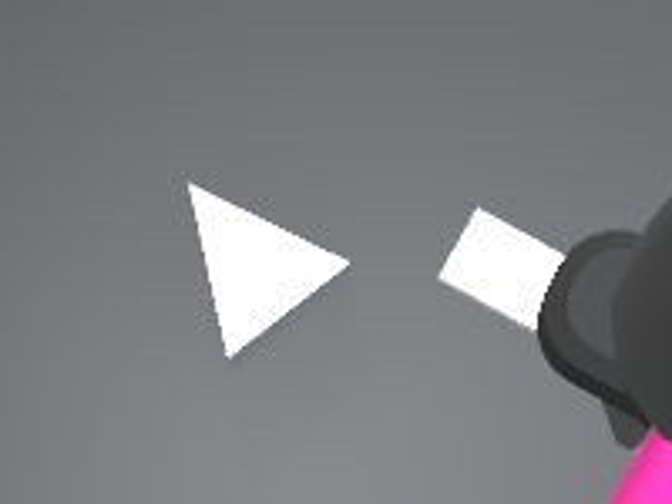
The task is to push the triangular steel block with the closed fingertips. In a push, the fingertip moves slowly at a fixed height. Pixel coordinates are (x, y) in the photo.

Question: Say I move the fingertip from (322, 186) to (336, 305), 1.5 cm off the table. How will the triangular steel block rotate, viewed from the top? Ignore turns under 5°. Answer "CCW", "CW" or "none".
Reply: CW

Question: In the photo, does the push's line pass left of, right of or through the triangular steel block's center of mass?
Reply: Right of it

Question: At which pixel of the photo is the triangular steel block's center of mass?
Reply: (257, 276)

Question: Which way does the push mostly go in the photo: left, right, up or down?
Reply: down
